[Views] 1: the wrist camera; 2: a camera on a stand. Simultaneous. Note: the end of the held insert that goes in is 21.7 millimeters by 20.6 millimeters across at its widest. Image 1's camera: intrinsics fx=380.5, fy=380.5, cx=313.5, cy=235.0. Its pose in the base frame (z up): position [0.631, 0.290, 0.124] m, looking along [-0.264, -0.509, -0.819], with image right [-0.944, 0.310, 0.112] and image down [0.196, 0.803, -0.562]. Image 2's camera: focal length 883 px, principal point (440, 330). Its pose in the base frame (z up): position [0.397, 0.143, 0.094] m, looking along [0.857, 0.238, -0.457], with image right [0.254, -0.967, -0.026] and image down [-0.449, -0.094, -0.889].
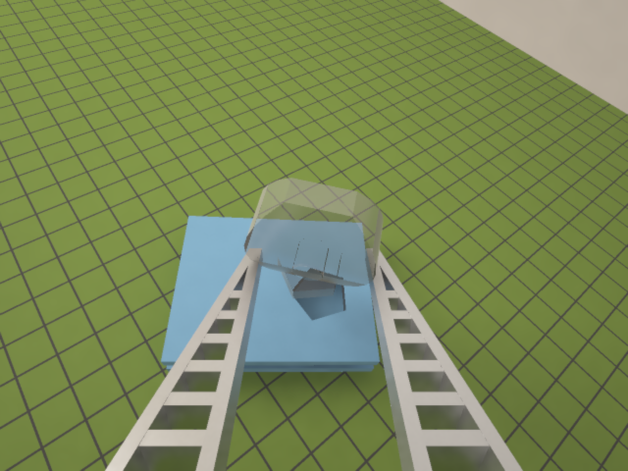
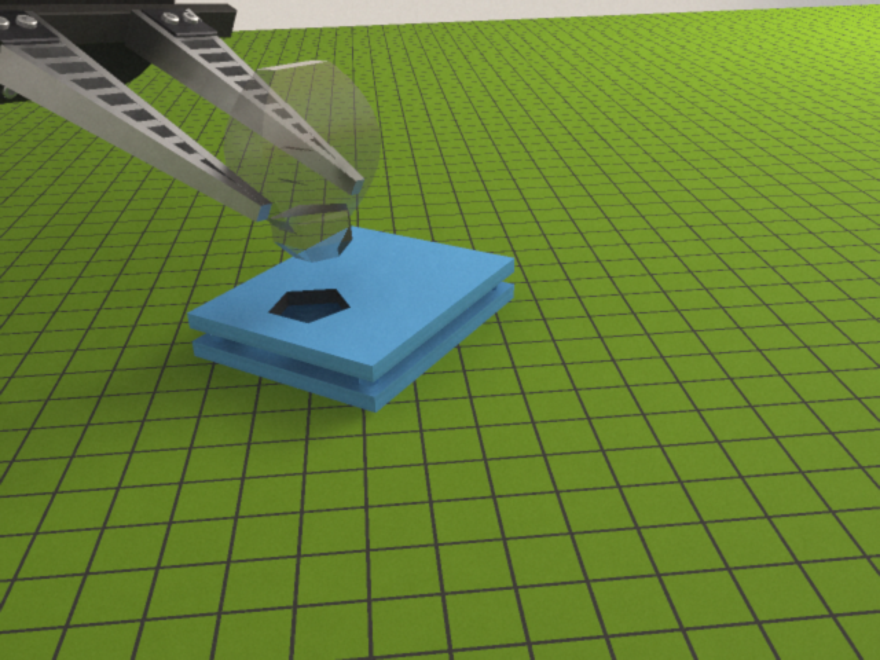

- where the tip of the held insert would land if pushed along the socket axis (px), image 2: (322, 296)
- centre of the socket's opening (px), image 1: (320, 293)
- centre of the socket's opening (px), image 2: (310, 304)

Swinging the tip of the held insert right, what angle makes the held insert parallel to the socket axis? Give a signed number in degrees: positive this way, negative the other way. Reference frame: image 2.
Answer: -2

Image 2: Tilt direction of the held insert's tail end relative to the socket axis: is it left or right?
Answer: left

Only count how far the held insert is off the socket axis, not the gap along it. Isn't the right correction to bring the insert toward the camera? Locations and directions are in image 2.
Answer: Yes
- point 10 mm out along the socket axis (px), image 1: (324, 281)
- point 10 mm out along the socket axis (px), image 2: (306, 270)
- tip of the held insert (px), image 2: (318, 254)
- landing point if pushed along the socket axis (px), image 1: (305, 293)

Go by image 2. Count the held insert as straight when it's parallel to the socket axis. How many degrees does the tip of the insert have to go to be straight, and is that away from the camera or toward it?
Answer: 5°, away from the camera

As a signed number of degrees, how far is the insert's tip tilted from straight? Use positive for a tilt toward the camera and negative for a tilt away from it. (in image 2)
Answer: +5°
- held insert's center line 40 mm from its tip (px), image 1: (318, 217)

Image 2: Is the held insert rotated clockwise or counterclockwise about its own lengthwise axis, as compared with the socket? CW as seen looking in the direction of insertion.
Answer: clockwise

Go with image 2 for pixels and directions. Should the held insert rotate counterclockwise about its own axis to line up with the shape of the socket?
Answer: yes
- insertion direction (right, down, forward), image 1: [-0.11, 0.56, 0.82]
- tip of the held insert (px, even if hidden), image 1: (309, 277)
